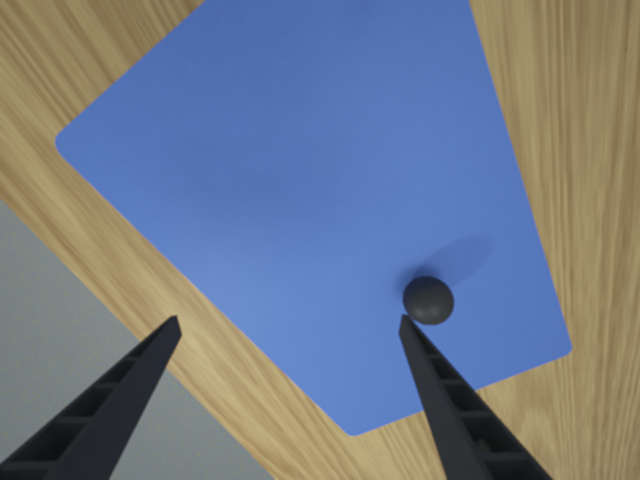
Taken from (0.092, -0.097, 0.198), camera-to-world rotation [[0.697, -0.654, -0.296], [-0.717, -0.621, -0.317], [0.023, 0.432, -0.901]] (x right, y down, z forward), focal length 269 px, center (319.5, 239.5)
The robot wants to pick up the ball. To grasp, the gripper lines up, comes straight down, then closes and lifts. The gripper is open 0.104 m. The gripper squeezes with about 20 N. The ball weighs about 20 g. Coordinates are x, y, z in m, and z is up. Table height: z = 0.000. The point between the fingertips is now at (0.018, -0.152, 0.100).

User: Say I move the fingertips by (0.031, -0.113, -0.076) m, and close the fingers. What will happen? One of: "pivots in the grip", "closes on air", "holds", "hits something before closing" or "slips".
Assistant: holds

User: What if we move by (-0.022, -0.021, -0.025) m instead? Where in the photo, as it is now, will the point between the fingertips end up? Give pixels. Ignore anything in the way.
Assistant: (295, 333)

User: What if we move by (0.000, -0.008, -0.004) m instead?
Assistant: (303, 327)
